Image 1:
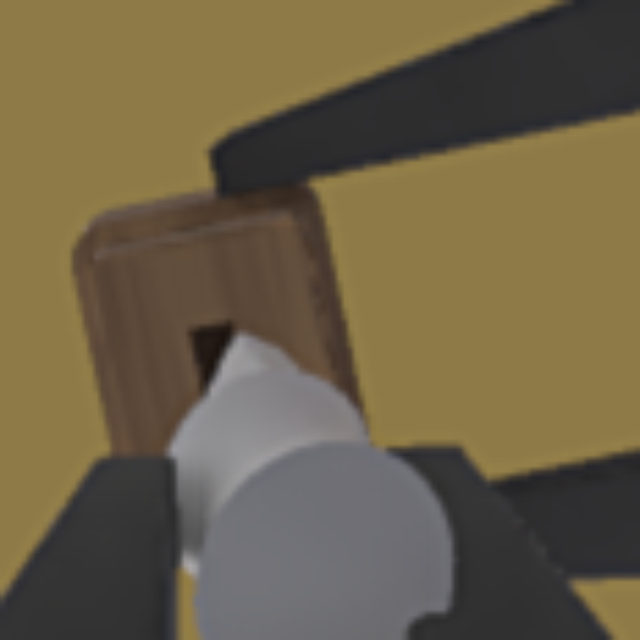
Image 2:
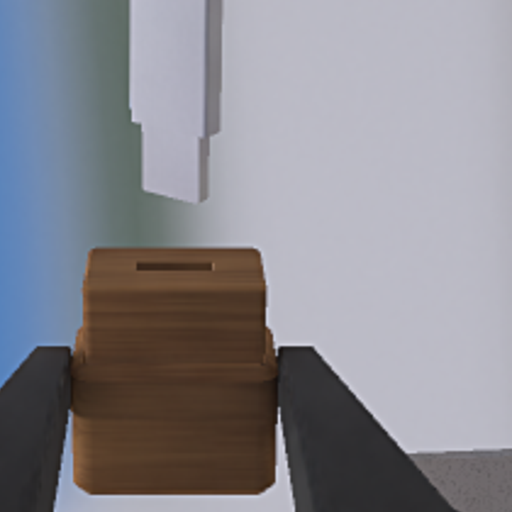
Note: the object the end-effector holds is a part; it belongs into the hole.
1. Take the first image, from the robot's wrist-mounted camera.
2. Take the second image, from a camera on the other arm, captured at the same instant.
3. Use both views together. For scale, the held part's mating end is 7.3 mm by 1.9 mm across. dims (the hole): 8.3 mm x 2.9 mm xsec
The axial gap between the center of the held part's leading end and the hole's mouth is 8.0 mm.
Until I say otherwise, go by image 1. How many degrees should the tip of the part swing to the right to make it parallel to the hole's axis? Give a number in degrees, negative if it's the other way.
4

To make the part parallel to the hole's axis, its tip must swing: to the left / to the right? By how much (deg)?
Right, 4°

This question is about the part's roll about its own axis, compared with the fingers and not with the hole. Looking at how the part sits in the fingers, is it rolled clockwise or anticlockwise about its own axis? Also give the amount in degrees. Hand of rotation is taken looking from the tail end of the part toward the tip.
Clockwise, 26°

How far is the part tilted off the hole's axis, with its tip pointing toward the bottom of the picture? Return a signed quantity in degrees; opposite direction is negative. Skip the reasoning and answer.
1

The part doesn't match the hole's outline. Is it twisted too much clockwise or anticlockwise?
clockwise
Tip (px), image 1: x=220, y=404
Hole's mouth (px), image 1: x=223, y=389
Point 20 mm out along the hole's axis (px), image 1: x=220, y=432
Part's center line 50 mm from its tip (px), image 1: x=291, y=525
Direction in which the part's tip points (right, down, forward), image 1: [-0.07, -0.11, 0.99]
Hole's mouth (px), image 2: x=174, y=266
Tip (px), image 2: x=175, y=194
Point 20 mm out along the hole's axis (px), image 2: x=174, y=81
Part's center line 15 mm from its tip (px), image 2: x=175, y=54
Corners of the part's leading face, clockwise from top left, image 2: x=142, y=190, x=152, y=185, x=208, y=199, x=198, y=204
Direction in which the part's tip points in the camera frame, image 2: [0.00, 0.89, 0.45]
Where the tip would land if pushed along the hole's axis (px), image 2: x=175, y=266
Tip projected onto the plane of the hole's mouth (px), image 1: x=222, y=388
